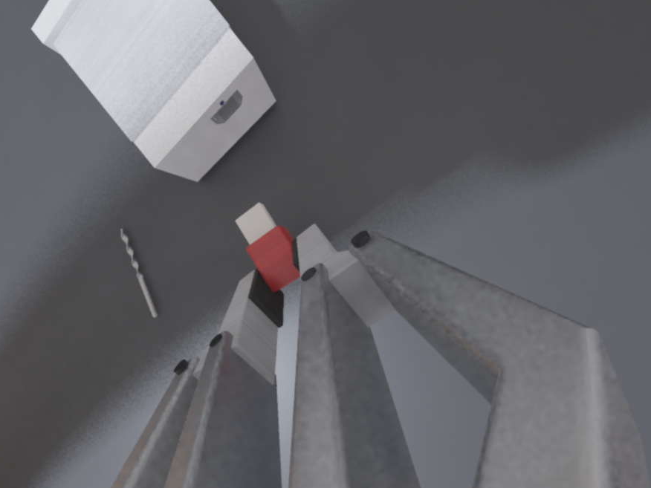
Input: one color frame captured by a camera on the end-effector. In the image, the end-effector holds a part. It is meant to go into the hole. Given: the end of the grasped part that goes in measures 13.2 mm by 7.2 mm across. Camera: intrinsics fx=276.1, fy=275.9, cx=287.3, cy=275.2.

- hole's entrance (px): [228, 109]
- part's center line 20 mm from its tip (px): [274, 251]
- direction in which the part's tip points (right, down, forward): [-0.52, -0.85, 0.08]
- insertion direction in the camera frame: [-0.63, -0.78, 0.00]

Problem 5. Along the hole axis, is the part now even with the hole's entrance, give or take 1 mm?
no
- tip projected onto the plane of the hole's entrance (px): [190, 137]
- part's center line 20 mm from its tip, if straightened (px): [279, 248]

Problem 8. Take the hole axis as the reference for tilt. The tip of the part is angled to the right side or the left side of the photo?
It is angled to the right side.

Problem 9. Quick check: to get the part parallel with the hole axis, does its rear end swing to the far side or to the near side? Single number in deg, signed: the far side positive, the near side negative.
6

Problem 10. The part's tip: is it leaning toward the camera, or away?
away

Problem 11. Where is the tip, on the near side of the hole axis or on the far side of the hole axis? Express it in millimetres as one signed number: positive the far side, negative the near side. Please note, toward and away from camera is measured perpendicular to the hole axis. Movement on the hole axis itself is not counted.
-3.6

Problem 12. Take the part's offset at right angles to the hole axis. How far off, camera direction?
3.6 mm too close to the camera.
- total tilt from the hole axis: 8°
